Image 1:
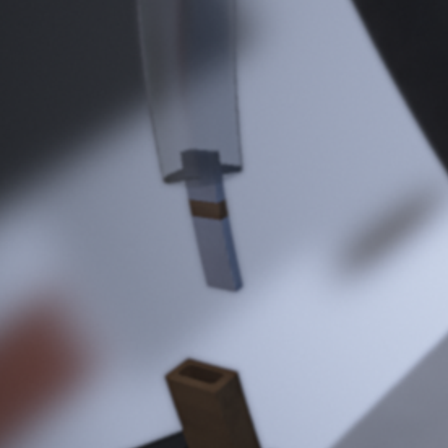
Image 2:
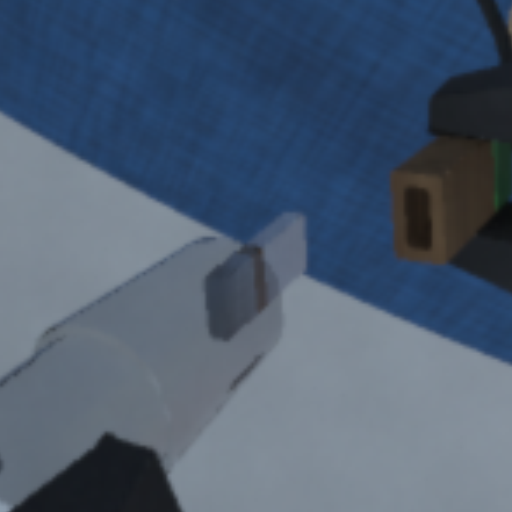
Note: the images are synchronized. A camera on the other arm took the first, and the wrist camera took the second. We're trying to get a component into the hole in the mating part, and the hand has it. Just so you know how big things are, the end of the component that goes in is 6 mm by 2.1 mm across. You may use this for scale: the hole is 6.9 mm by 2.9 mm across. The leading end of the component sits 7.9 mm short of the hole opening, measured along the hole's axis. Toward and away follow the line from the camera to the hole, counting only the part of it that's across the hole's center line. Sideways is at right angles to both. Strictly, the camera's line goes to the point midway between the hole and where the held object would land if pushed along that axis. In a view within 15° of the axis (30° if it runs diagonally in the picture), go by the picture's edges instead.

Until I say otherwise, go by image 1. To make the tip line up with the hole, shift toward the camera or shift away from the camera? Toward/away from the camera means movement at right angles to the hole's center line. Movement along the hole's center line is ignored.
Toward
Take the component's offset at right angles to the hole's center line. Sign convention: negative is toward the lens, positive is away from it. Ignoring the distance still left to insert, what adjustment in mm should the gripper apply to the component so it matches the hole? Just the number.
-8
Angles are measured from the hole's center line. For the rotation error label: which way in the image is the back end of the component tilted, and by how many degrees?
Left, 2°
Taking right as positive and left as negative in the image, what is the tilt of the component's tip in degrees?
2°
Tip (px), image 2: [296, 240]
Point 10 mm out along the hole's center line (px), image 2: [381, 250]
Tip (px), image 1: [225, 286]
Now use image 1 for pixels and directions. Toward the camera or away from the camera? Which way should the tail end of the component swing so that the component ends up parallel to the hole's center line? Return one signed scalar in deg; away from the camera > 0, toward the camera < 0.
2
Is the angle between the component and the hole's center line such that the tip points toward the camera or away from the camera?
Away
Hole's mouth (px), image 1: [200, 374]
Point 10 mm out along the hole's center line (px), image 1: [181, 303]
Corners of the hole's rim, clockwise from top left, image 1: [176, 373], [189, 363], [225, 374], [213, 385]
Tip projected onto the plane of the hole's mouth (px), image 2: [329, 215]
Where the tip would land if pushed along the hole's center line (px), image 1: [236, 338]
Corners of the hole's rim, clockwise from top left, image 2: [403, 185], [429, 188], [432, 251], [406, 247]
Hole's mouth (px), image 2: [418, 218]
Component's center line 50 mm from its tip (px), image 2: [31, 468]
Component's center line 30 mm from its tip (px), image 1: [189, 64]
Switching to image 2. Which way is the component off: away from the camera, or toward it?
away
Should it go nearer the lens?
Yes
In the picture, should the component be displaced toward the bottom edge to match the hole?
Yes
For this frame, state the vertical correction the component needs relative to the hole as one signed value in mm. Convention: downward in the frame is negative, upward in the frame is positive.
-6 mm
